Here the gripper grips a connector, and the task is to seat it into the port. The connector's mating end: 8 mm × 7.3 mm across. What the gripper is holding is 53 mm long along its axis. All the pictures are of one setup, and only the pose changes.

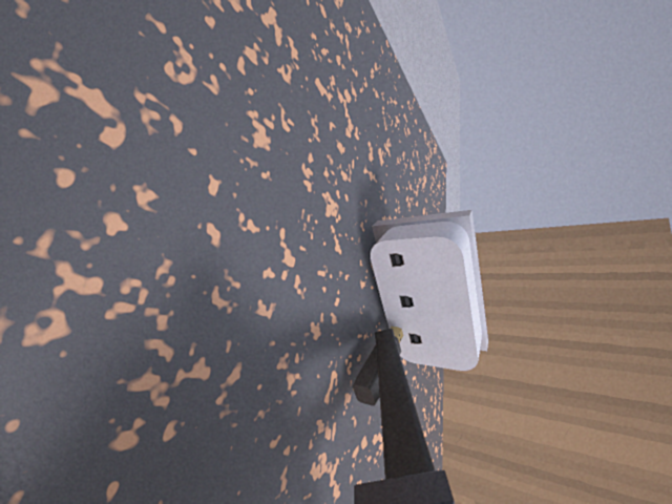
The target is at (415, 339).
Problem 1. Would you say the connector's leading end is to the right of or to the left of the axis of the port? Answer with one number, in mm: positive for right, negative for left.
-12.2
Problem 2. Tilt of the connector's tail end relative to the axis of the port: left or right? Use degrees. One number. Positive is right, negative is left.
-1.2
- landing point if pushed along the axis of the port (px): (398, 329)
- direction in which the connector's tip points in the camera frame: [0.48, -0.44, 0.76]

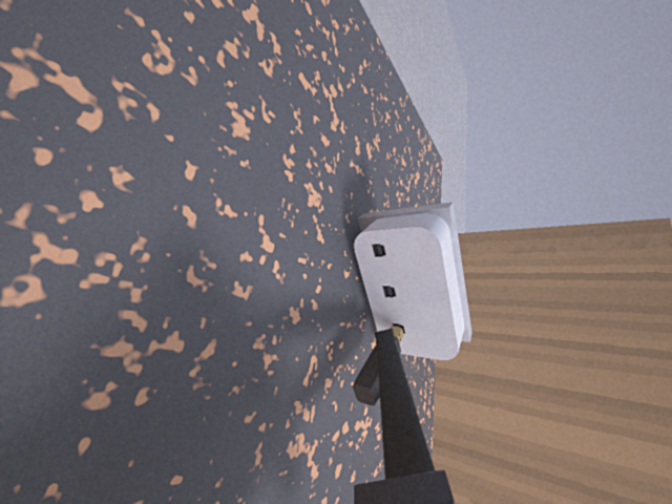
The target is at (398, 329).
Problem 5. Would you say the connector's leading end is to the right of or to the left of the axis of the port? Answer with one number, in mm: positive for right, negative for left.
0.0
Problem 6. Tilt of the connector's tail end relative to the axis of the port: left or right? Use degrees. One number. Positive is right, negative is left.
0.0
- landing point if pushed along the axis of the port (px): (398, 329)
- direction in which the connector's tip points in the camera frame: [0.48, -0.44, 0.76]

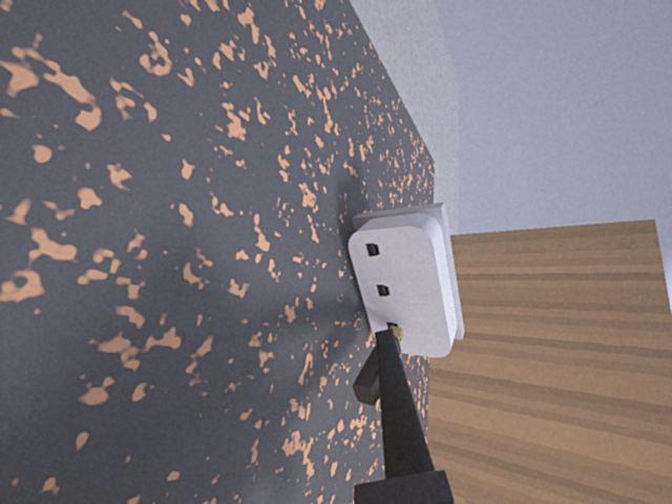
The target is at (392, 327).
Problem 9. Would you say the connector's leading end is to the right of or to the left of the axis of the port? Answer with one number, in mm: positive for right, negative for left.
+3.9
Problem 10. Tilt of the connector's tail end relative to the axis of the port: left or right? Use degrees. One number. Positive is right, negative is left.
-0.9
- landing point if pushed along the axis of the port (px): (399, 328)
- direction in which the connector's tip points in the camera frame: [0.48, -0.44, 0.76]

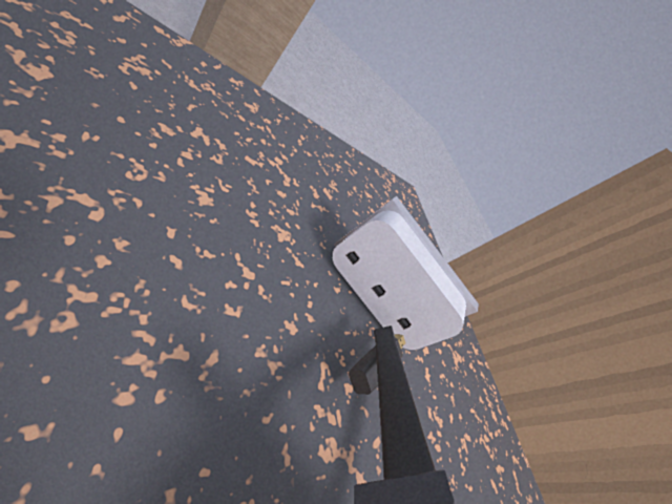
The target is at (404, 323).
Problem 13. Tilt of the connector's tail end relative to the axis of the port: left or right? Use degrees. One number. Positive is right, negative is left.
-11.5
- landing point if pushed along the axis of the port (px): (404, 328)
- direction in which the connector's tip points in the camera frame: [0.56, -0.19, 0.81]

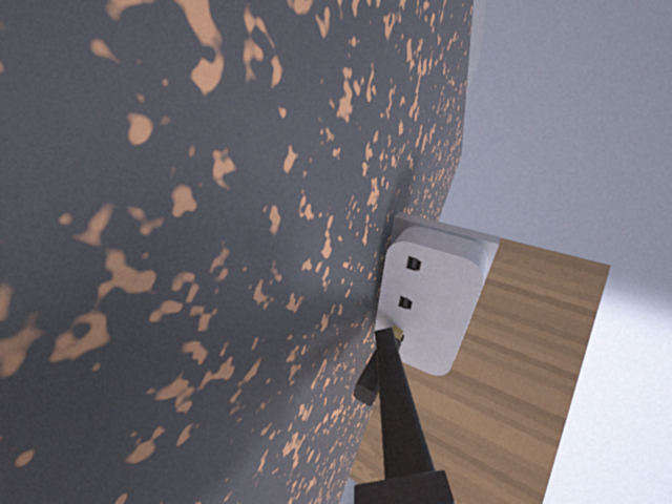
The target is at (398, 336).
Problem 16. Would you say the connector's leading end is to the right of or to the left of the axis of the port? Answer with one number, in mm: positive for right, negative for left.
-1.8
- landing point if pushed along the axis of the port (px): (397, 330)
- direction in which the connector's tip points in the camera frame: [0.48, -0.44, 0.76]

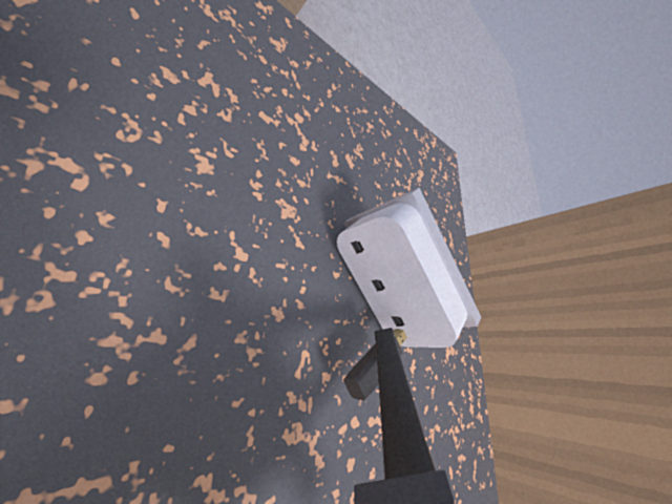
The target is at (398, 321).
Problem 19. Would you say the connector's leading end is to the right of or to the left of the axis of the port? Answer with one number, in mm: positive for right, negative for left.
+6.1
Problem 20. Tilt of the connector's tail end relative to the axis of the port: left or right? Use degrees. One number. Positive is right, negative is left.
-4.7
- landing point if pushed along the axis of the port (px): (405, 328)
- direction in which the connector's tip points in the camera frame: [0.62, -0.37, 0.69]

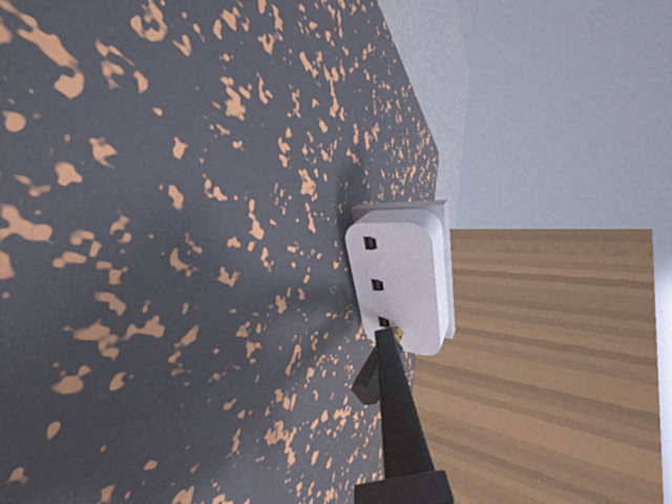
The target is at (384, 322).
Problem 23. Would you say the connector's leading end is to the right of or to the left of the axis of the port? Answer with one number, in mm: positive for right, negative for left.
+10.5
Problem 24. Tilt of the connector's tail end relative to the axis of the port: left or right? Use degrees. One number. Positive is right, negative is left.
+0.1
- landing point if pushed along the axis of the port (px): (397, 331)
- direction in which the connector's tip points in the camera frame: [0.48, -0.44, 0.76]

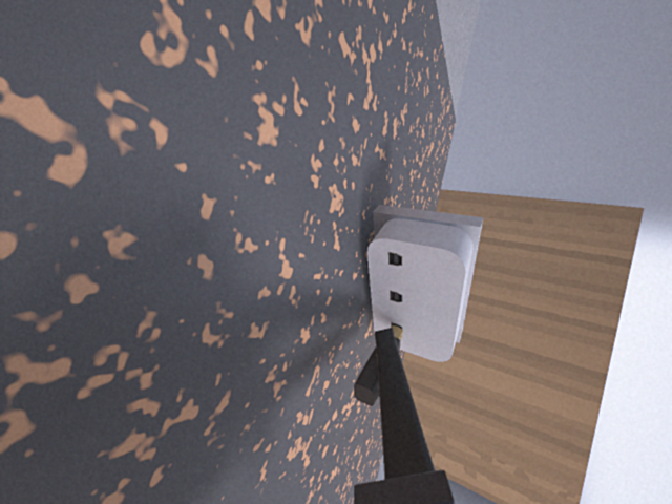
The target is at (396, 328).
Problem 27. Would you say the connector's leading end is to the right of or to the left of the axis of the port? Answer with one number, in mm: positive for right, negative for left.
+1.5
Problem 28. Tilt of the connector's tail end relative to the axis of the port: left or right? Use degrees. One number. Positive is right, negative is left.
-2.5
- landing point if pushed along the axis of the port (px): (398, 328)
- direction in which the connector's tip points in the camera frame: [0.48, -0.44, 0.76]
